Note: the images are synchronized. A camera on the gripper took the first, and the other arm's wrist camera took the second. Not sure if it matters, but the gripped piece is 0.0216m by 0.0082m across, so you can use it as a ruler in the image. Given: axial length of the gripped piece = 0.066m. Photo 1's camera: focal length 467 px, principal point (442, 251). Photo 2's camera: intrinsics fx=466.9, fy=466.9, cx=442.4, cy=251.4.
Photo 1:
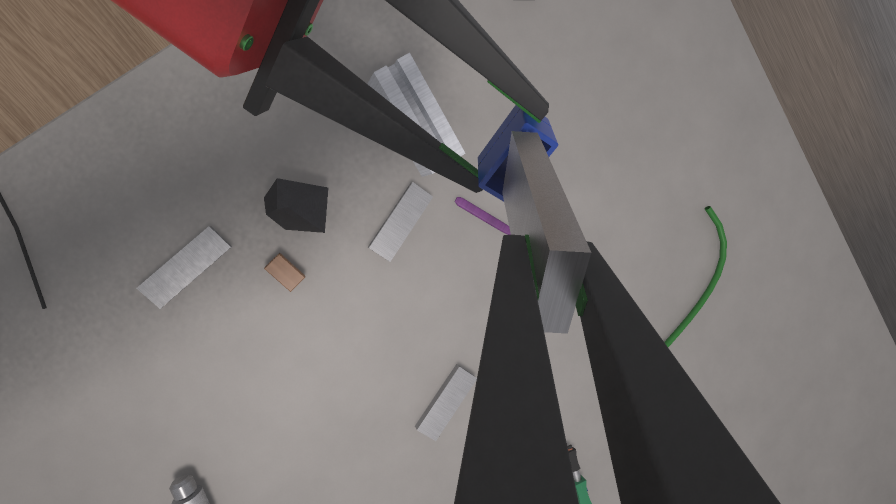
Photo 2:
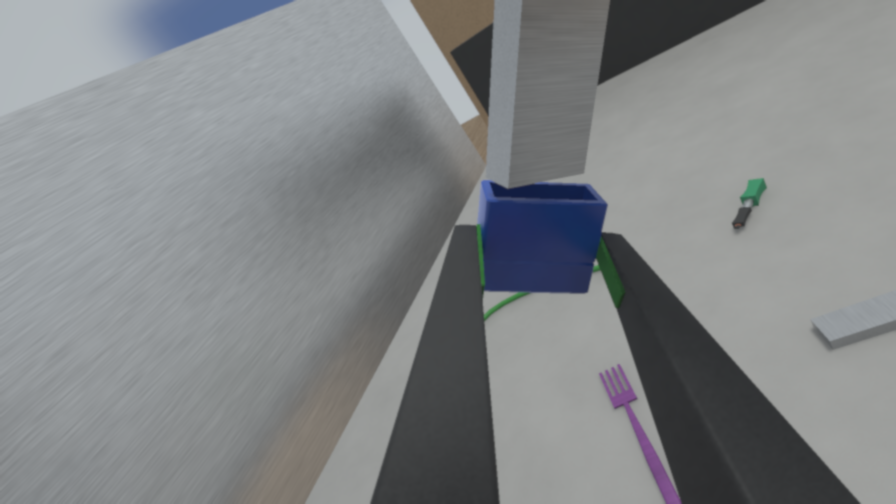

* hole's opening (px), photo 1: (517, 166)
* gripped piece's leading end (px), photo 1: (519, 164)
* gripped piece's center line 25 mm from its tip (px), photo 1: (530, 200)
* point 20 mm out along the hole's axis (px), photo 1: (522, 195)
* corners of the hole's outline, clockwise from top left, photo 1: (527, 130), (551, 146), (508, 199), (484, 185)
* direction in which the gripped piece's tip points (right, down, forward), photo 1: [0.01, -0.56, 0.83]
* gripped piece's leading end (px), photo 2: (535, 175)
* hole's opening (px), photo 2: (541, 191)
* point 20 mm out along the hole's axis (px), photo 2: (555, 101)
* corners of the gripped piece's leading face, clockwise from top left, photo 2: (485, 177), (559, 164), (584, 173), (508, 188)
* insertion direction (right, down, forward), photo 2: [-0.05, 0.88, 0.46]
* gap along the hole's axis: 4.1 mm
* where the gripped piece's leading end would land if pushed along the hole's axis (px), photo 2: (533, 192)
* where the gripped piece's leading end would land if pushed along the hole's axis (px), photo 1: (518, 158)
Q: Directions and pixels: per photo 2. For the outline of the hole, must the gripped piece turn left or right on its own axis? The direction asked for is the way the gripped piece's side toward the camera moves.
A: left
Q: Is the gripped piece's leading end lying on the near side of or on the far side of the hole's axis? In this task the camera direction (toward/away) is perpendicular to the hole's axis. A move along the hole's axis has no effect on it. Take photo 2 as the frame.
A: near side
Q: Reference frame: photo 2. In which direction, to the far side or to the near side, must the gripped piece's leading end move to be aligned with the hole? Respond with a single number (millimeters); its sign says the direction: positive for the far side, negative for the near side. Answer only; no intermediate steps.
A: 1.9
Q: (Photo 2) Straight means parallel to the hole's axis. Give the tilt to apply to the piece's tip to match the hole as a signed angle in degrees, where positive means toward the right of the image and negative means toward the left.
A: -2.4°
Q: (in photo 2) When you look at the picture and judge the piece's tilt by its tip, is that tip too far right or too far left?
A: The tip is too far right.
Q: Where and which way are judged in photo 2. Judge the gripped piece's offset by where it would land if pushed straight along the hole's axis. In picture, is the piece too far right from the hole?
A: No
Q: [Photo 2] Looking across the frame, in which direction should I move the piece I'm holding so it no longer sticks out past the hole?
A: To the right.
